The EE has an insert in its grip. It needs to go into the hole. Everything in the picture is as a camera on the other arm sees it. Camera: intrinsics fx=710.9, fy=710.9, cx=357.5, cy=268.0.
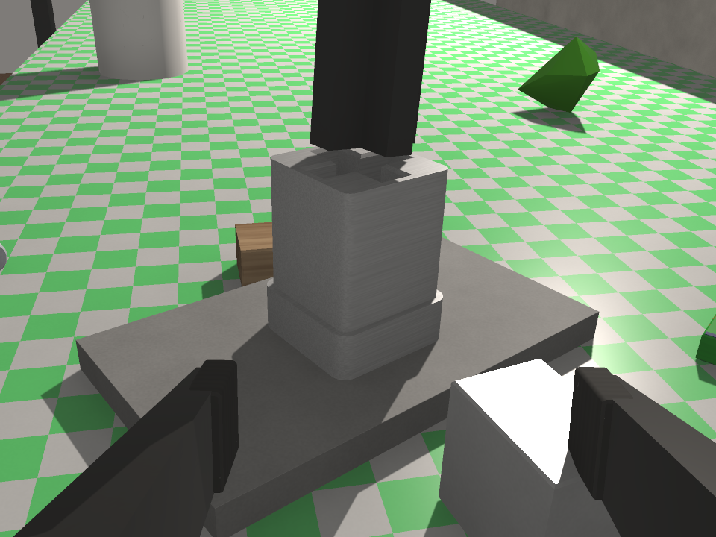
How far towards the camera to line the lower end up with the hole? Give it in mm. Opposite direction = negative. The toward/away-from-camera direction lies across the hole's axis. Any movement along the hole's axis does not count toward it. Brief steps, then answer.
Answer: Lower end at (363, 143), hole at (358, 162)
Gap along the axis ≈ 5.1 mm
Pushed straight in, it lands at (363, 161)
Its miss has a component of 1.2 px farther from the camera
Scale that way ≈ 1.15 px/mm
Offset = 1.2 / 1.15 = 1.0 mm
Answer: 1.0

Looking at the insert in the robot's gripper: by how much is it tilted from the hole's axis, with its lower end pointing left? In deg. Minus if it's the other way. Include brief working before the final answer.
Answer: Lower end at (363, 143)
30 mm back along its center line: (373, 28)
If it were straight, that would be at (368, 28)
The difference has a component of 5.9 px right
At about 3.91 px/mm, that's 5.9 / 3.91 = 1.5 mm
Its rear end leans asin(1.5 / 30) = 3° that way, so its lower end points left
Answer: 3

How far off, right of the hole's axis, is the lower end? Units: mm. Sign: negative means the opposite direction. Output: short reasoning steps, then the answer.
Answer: Lower end at (363, 143), hole at (358, 162)
Gap along the axis ≈ 5.1 mm
Pushed straight in, it lands at (363, 161)
Its miss has a component of 4.6 px right
Scale that way ≈ 3.62 px/mm
Offset = 4.6 / 3.62 = 1.3 mm
Answer: 1.3

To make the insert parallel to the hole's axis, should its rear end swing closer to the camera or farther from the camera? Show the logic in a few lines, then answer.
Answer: If it were straight, the insert would be seen about 73° from end-on
It's seen about 78° from end-on
Its rear end leans 78 - 73 = 5° farther from the camera, so its lower end points closer to the camera
Answer: Closer
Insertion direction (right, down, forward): [-0.03, 0.89, 0.45]
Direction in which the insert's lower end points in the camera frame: [-0.08, 0.92, 0.37]
